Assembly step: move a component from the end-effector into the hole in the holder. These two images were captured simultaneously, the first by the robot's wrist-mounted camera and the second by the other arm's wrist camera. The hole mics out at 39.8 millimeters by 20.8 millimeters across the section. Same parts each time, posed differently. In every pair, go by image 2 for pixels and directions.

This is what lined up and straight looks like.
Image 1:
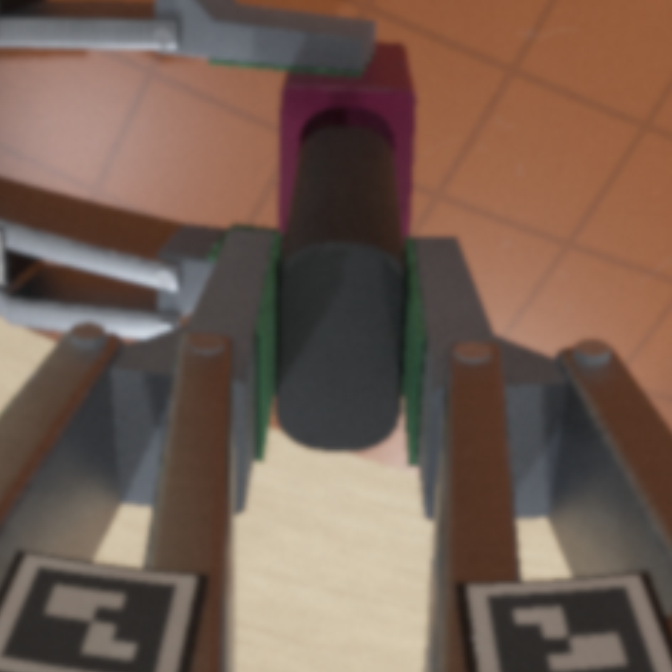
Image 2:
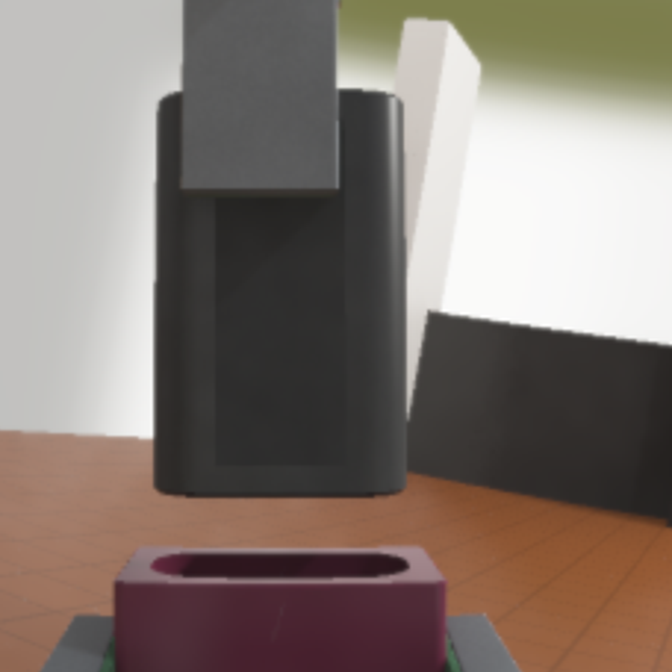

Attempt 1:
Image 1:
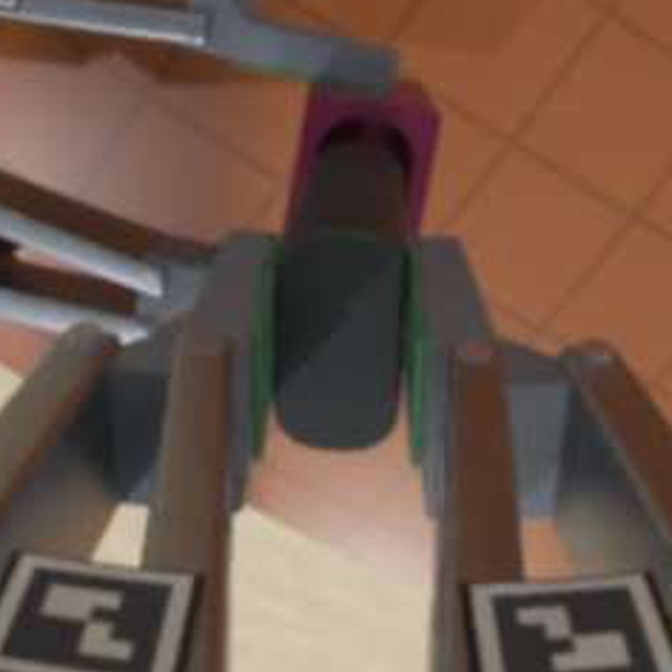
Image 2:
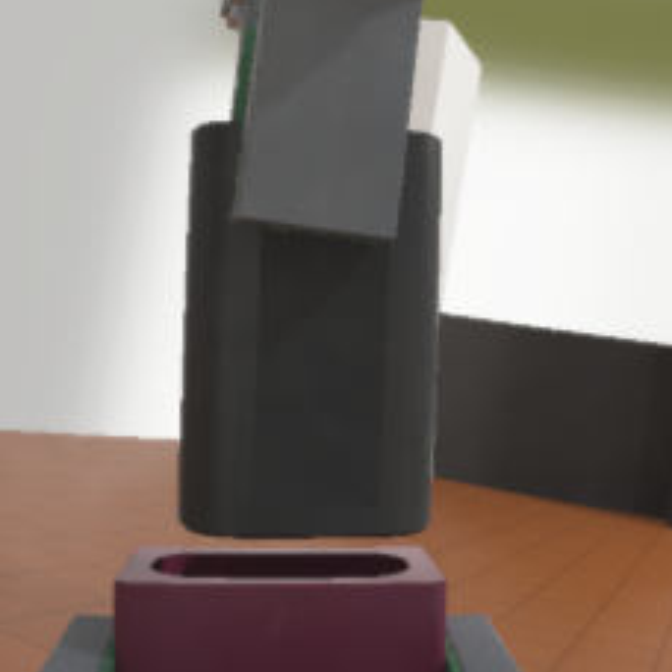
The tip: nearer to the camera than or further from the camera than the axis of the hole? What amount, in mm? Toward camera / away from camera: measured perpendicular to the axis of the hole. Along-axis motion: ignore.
0 mm

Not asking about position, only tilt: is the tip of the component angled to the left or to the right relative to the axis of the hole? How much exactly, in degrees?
left, 2°

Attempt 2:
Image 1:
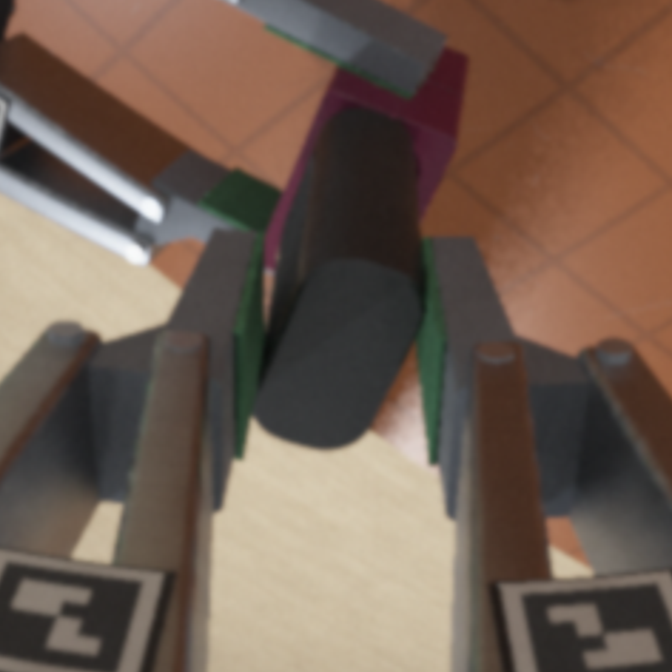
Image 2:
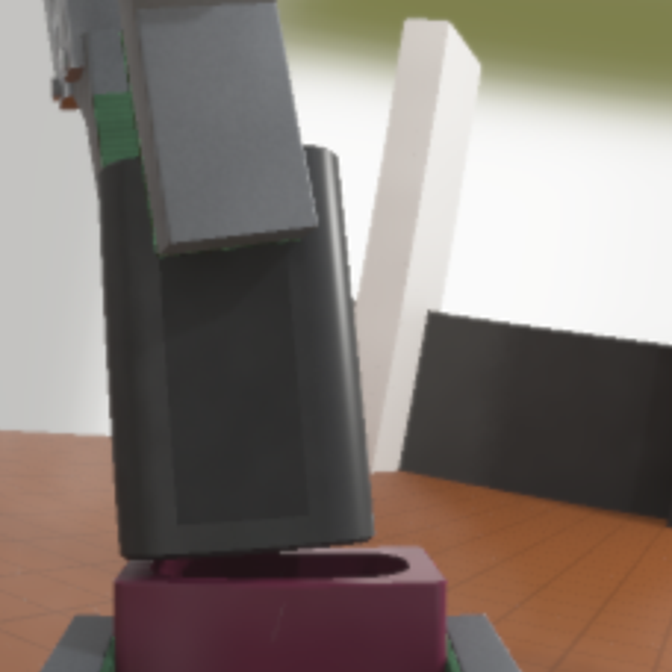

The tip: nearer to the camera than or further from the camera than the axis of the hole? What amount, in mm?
nearer, 2 mm

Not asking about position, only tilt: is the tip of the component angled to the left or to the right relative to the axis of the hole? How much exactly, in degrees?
right, 5°
